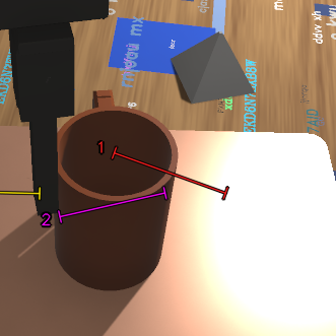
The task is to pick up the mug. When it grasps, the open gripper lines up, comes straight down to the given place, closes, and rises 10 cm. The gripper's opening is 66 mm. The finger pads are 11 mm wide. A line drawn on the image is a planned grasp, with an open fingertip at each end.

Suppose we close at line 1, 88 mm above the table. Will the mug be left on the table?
No.
